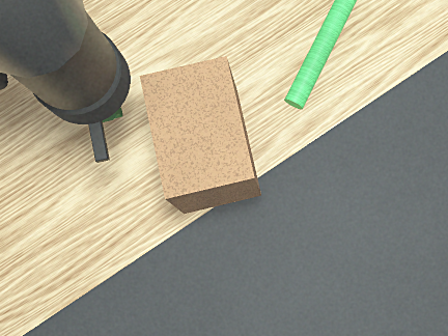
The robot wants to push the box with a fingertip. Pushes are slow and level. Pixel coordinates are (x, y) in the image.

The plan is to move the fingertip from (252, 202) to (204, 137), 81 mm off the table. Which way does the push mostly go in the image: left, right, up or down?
up

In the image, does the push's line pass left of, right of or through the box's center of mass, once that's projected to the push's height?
Through it

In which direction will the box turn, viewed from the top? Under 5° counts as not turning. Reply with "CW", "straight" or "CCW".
straight
